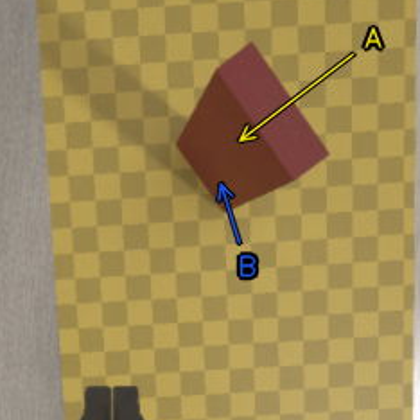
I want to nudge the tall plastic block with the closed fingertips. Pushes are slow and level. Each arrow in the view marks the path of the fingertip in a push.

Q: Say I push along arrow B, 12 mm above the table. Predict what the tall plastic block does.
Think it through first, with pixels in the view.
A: The push goes from [239, 243] to [221, 184].
In the view, it goes mostly up.
The center of mass is at [234, 148]. Projected to the push's height, it's at [215, 166].
The push's line passes through the center of mass.
Pushing up, through the center of mass, slides it with almost no turn.
Answer: It slides along with almost no turn.
